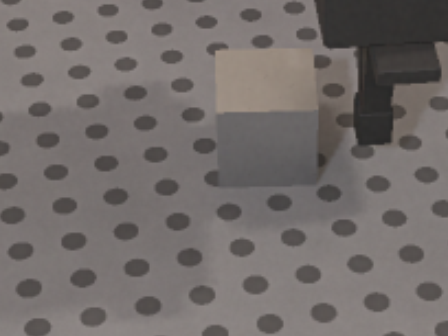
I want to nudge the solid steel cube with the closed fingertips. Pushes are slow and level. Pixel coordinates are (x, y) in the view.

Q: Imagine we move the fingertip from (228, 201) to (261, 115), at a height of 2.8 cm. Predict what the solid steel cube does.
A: It slides along with almost no turn.
